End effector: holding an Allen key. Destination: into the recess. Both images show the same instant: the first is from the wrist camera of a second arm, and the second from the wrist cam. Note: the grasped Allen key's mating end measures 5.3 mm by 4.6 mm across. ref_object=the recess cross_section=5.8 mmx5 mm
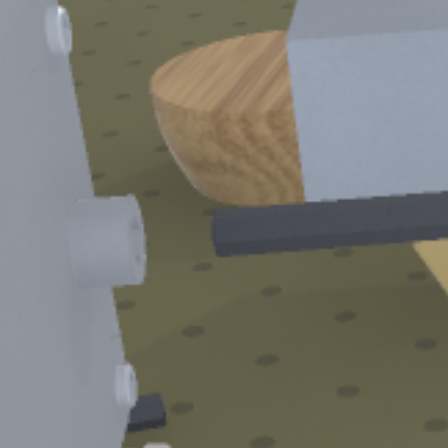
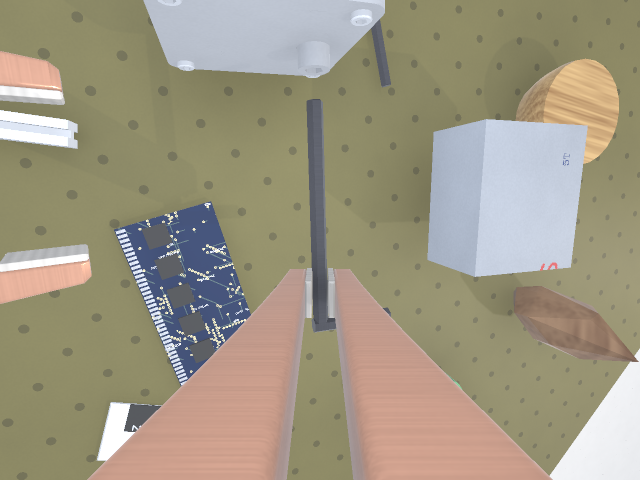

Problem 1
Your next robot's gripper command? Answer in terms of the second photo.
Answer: It's lined up and straight, so slide it straight in.
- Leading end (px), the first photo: (214, 233)
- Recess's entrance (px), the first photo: (136, 239)
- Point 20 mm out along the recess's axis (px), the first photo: (317, 224)
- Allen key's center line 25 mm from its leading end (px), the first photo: (440, 215)
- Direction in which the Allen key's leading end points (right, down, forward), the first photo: [-1.00, 0.08, 0.02]
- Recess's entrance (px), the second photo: (313, 70)
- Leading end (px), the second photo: (314, 100)
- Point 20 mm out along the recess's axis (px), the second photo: (315, 138)
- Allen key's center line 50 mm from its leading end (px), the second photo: (319, 259)
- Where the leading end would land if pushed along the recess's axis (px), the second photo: (313, 70)
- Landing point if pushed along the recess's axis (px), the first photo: (136, 240)
